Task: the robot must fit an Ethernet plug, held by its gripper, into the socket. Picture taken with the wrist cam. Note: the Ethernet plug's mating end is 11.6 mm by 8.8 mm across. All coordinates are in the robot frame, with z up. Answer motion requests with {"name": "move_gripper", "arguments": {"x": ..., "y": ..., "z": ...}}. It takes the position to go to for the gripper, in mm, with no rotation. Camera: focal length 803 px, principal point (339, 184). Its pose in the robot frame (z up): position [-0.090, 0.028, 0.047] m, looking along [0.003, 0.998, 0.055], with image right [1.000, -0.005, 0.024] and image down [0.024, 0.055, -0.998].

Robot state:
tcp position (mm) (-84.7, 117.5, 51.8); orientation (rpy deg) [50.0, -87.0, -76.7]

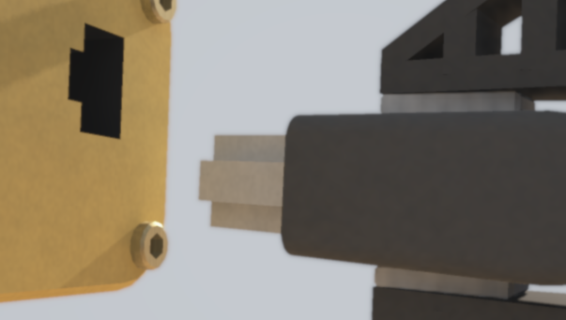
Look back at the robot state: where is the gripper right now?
(-84.7, 117.5, 51.8)
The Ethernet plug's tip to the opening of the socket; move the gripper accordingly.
{"name": "move_gripper", "arguments": {"x": -98.2, "y": 106.3, "z": 62.2}}
